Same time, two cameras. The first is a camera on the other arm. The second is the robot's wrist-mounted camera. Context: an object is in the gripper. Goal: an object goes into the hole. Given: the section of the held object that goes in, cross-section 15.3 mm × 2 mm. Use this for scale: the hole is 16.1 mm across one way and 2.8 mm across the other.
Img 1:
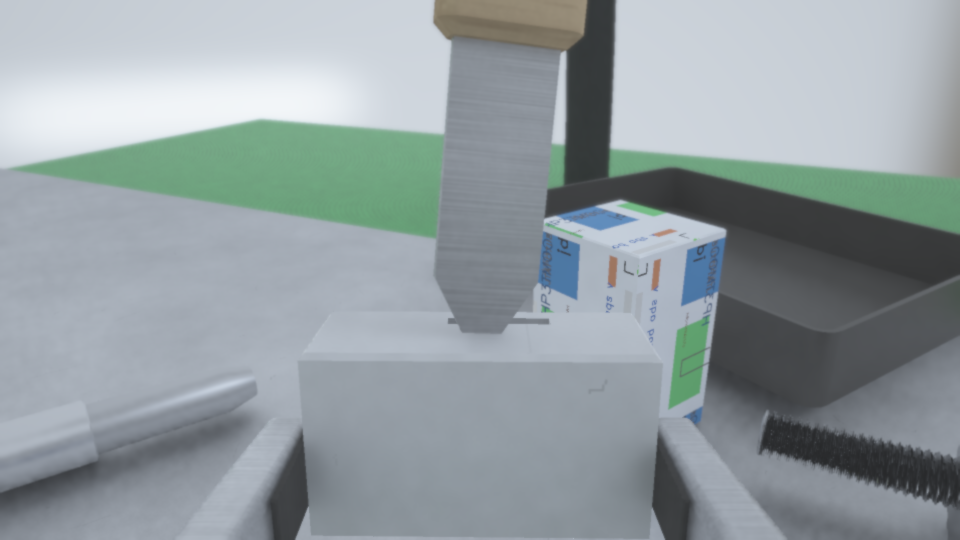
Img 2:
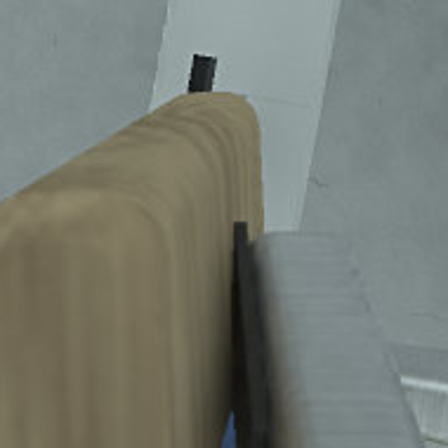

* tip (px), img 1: [481, 332]
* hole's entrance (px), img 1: [498, 321]
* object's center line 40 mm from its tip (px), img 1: [506, 53]
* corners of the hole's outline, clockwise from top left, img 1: [447, 317], [549, 318], [550, 324], [446, 323]
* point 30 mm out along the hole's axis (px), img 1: [500, 126]
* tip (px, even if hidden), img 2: [245, 157]
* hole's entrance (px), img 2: [193, 124]
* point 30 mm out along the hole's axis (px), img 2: [193, 182]
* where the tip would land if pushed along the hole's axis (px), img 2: [245, 156]
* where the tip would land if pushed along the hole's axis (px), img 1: [481, 335]
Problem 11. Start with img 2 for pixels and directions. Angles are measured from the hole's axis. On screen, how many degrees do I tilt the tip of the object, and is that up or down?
6°, up
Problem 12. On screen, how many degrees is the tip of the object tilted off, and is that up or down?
6°, down
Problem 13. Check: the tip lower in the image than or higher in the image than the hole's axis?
lower
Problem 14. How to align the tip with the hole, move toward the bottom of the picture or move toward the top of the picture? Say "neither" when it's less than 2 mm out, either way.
up
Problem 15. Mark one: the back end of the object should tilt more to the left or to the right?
right
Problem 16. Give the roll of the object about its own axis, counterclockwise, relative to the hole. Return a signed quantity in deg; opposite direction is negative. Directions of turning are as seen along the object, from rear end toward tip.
13
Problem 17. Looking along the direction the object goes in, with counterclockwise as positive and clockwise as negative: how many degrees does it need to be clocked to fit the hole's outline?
-13°
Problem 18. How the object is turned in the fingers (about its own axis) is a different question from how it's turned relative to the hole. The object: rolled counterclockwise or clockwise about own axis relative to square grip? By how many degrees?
counterclockwise, 4°
